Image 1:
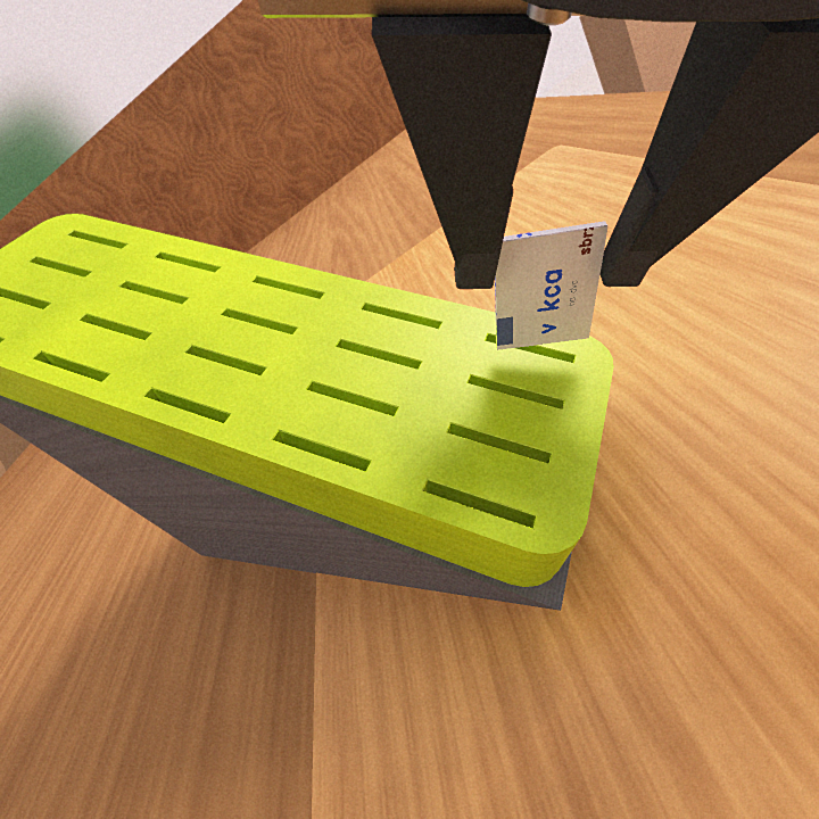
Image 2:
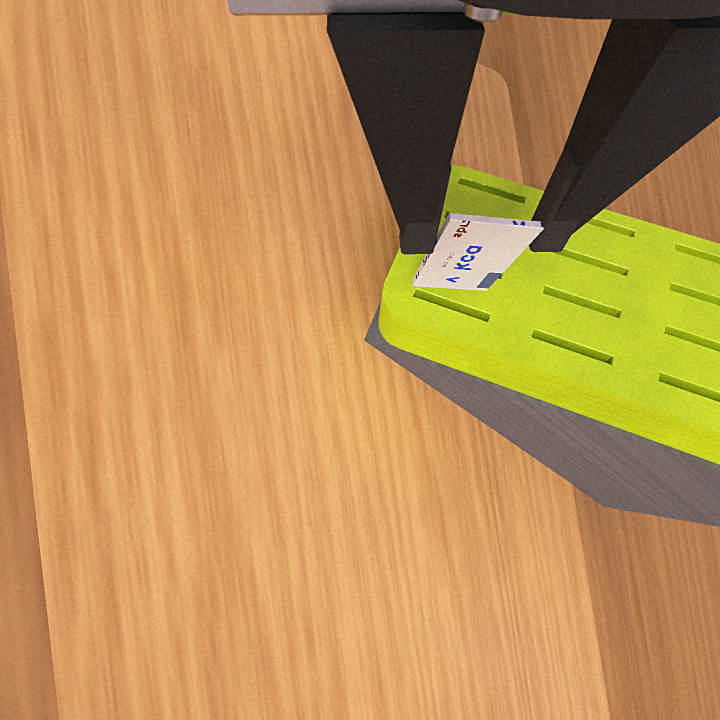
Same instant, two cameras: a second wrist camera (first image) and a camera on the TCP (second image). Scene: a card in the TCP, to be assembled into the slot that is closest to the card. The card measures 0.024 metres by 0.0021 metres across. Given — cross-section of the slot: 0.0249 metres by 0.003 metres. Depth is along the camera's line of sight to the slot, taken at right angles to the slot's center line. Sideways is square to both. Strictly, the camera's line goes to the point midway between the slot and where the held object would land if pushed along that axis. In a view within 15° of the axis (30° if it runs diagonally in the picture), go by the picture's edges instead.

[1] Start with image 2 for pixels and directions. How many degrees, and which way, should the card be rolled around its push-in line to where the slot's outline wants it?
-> 23° clockwise.
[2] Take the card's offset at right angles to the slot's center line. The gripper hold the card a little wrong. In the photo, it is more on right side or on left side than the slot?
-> Left side
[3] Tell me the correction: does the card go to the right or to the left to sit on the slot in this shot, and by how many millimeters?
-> To the right, 3 millimeters
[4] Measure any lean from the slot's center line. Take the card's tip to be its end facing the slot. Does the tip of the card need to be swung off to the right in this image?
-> Yes.
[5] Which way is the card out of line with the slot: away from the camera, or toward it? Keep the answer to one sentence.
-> It is out of line away from the camera.
